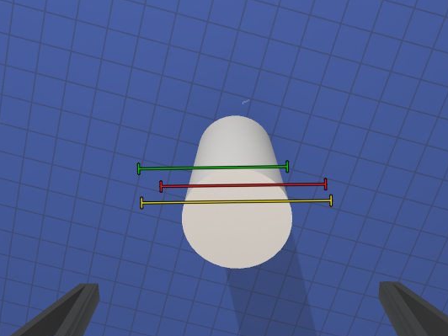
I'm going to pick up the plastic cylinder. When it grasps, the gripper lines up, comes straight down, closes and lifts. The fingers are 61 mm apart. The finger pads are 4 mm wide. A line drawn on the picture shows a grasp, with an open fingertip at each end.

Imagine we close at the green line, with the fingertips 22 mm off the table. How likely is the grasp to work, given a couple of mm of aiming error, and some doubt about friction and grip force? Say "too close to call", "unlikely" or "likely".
likely
